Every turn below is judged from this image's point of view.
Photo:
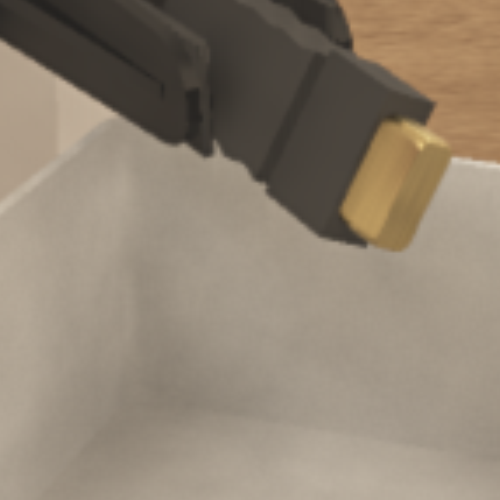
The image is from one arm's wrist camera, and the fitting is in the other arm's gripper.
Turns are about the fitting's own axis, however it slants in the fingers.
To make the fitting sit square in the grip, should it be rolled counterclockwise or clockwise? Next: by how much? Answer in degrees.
31° counterclockwise
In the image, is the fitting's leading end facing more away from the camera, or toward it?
Toward
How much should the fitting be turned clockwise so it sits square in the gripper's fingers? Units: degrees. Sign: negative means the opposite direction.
-31
